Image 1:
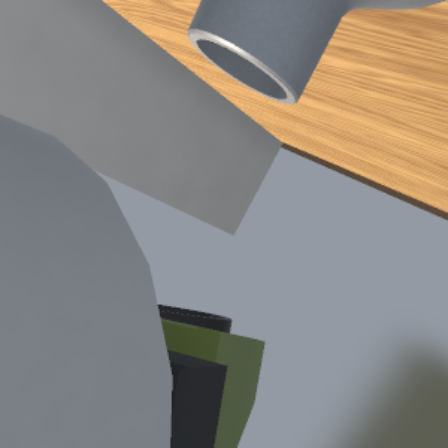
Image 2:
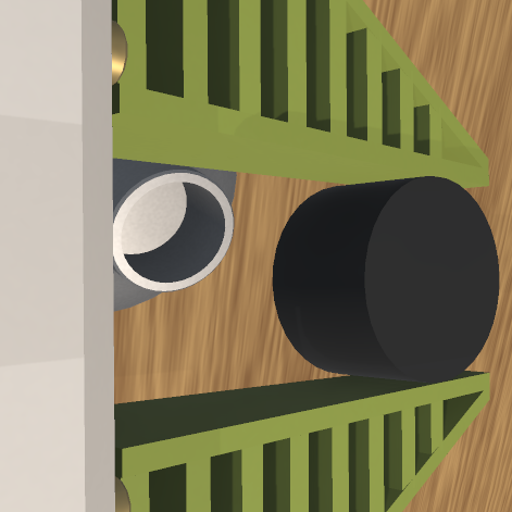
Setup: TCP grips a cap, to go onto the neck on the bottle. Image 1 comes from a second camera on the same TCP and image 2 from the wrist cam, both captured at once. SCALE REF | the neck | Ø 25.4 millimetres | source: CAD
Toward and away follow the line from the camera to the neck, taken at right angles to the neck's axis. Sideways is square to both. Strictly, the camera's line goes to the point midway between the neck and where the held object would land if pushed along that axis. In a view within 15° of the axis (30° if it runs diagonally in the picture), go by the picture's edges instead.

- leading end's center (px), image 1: (168, 308)
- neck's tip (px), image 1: (242, 70)
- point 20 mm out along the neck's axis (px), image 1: (196, 164)
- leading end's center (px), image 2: (348, 279)
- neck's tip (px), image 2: (175, 233)
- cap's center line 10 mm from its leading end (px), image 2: (395, 279)
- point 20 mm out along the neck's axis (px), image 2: (228, 269)
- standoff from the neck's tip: 50 mm
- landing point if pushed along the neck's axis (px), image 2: (192, 186)
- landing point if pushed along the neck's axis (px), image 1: (281, 88)
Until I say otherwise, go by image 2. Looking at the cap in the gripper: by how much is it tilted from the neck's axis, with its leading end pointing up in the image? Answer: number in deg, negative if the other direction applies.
-21
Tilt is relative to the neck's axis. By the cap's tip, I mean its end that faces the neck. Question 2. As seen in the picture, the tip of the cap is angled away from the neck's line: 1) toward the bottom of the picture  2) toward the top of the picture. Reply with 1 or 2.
1
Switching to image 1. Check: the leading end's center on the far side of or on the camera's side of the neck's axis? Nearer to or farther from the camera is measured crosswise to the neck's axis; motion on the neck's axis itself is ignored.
camera's side
